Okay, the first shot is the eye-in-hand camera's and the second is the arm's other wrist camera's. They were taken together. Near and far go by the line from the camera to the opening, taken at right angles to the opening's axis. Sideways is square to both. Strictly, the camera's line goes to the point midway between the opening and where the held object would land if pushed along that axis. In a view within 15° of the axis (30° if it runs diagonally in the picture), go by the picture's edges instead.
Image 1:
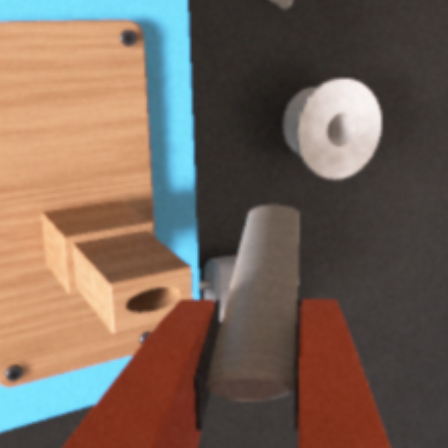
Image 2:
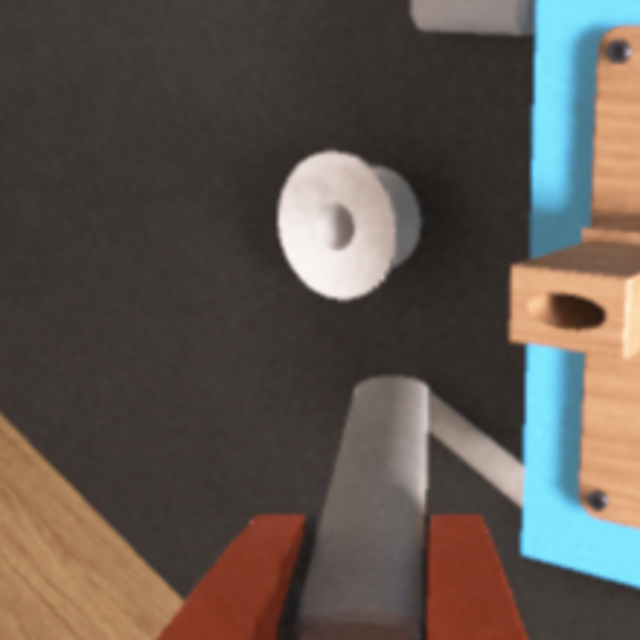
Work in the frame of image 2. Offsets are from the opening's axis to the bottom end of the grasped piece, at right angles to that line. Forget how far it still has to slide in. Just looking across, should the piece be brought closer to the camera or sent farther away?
closer
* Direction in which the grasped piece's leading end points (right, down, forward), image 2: [0.00, -0.26, 0.97]
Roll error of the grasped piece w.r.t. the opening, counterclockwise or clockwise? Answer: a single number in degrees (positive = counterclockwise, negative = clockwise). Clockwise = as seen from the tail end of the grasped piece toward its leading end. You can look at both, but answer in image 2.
0.2
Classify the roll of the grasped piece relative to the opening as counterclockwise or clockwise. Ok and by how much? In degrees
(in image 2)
Counterclockwise, 0.2°
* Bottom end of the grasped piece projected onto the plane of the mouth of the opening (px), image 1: (268, 210)
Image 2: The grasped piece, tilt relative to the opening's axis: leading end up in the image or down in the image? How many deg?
Up, 14.7°
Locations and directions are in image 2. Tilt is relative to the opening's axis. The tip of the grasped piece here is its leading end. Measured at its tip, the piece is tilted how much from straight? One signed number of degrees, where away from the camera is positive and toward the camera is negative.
+28.8°
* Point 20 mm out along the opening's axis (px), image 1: (185, 331)
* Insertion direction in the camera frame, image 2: [0.53, -0.22, 0.82]
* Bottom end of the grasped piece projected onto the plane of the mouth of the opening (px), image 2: (401, 384)
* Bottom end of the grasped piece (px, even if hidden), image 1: (274, 213)
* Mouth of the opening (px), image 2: (566, 311)
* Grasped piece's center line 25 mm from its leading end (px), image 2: (385, 435)
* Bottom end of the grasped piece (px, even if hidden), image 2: (391, 388)
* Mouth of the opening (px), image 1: (153, 299)
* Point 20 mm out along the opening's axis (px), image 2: (508, 337)
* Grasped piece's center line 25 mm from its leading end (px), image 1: (269, 246)
